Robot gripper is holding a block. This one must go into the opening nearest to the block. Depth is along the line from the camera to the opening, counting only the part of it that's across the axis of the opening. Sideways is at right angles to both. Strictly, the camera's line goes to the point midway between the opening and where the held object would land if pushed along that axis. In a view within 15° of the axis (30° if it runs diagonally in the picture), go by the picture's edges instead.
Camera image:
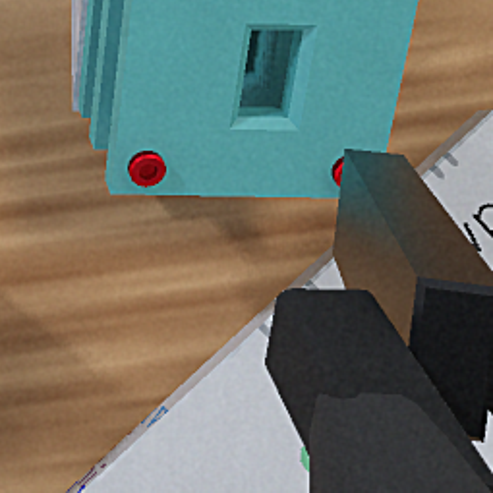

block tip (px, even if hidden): (366, 203)
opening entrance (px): (272, 78)
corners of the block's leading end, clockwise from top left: (348, 152), (396, 157), (384, 254), (337, 248)
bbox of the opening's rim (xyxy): [240, 33, 306, 121]
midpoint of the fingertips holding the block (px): (415, 330)
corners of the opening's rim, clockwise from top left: (254, 33), (306, 34), (291, 121), (240, 120)
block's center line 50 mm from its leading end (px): (443, 346)
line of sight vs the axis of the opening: 30.5°
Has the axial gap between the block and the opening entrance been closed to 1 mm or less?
no
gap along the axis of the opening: 39.8 mm
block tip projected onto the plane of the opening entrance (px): (272, 79)
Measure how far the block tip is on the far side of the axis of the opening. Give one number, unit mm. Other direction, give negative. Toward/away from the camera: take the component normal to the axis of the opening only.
0.2
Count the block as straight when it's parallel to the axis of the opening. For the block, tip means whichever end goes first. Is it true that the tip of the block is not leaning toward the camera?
Yes
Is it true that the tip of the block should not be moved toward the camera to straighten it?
No
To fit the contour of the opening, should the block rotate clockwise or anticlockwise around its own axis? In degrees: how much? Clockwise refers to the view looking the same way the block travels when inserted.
0.0°
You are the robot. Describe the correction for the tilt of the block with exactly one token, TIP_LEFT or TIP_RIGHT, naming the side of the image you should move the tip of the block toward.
TIP_LEFT
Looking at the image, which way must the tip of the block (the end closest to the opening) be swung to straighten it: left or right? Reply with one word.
left
